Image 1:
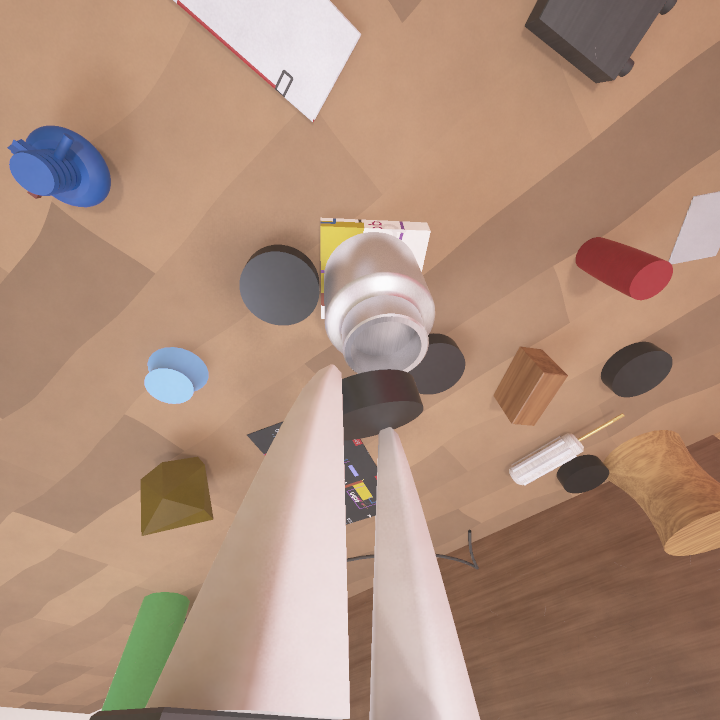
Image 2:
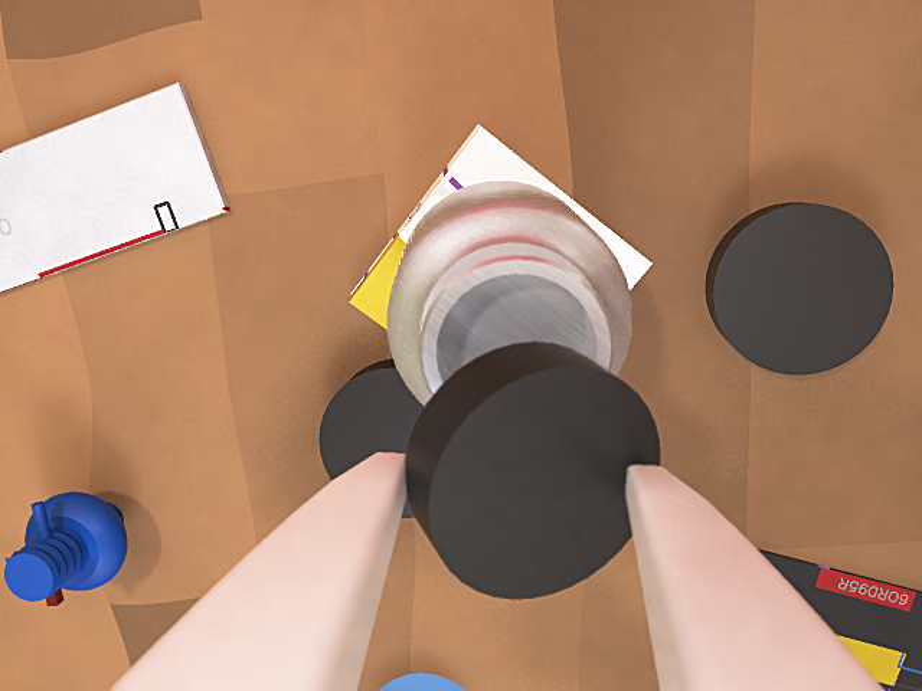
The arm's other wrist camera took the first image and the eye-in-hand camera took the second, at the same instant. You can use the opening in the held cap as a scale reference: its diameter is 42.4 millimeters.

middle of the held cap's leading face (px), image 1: (364, 393)
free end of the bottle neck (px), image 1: (386, 350)
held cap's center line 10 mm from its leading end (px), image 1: (369, 414)
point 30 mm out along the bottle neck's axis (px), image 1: (396, 399)
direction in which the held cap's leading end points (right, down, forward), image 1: [-0.23, -0.87, 0.43]
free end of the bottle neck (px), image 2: (516, 352)
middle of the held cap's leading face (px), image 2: (517, 454)
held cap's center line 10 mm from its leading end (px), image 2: (541, 478)
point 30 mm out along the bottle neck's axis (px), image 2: (529, 404)
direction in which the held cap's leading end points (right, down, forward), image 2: [-0.36, -0.32, 0.88]
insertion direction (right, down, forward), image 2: [-0.01, -0.29, 0.96]
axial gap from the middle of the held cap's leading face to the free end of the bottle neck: 20 mm
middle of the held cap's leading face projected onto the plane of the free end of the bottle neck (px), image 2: (510, 415)
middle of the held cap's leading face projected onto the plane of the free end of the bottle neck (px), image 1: (360, 362)
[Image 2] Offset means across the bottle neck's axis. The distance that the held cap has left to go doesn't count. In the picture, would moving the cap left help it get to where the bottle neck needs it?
No
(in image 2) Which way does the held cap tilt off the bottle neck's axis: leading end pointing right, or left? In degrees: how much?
left, 19.7 degrees
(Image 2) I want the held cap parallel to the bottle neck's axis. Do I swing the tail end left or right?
left
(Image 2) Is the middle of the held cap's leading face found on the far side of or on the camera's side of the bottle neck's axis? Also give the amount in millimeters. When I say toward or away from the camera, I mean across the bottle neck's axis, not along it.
far side, 13 mm
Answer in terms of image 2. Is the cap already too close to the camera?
No
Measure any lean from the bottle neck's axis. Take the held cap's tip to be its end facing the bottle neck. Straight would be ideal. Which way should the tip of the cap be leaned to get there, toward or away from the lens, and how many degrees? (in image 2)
Away from the lens, 7.4°
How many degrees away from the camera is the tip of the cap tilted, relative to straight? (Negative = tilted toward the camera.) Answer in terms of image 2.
-7.4°
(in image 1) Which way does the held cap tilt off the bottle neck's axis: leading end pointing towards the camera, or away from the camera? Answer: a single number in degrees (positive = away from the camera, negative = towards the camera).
-20.2
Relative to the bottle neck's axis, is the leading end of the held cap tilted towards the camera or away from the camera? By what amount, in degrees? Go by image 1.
towards, 20.2 degrees
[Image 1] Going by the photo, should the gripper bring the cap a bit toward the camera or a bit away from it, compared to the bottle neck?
A bit toward the camera, 5 mm.
